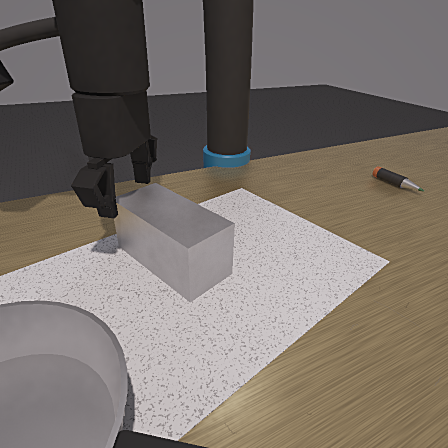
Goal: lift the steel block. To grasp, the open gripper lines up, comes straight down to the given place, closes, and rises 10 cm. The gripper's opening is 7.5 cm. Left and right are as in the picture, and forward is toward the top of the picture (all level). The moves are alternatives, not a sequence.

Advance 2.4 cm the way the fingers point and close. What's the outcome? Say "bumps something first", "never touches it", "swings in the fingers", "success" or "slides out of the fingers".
slides out of the fingers

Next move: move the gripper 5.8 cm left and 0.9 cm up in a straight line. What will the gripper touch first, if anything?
Nothing
